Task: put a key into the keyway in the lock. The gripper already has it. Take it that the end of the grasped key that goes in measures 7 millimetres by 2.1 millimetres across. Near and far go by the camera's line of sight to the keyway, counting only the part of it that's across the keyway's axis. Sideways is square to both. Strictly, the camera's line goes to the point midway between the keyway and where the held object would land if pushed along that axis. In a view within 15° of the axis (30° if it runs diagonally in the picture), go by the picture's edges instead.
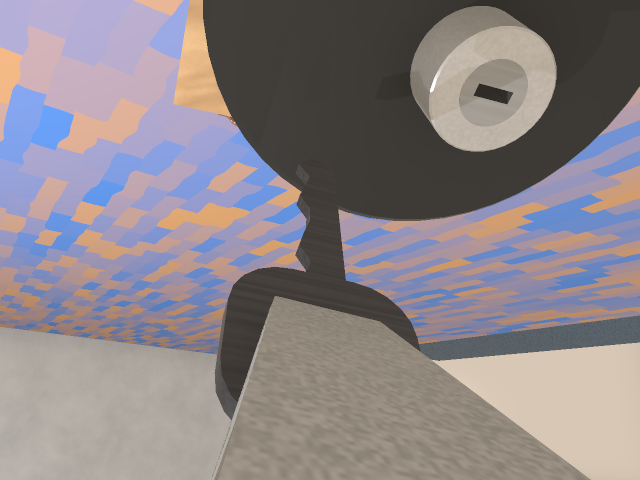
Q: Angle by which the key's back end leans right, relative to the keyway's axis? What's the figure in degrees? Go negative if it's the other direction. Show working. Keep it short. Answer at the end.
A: Tip at x=314, y=165
30 mm back along its center line: x=319, y=269
If it were straight, that would be at x=340, y=266
The difference has a component of 18.8 px left
At about 6.66 px/mm, that's 18.8 / 6.66 = 2.8 mm
Its back end leans asin(2.8 / 30) = 5° that way, so its tip points right
So: -5

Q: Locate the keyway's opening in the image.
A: x=493, y=94

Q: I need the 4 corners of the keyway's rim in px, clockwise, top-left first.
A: x=479, y=83, x=513, y=92, x=507, y=104, x=473, y=95

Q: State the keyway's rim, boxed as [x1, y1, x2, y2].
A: [473, 83, 513, 104]

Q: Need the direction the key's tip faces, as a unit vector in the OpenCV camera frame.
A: [-0.04, -0.61, 0.79]

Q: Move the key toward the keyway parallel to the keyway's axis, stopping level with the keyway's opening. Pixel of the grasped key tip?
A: x=313, y=161
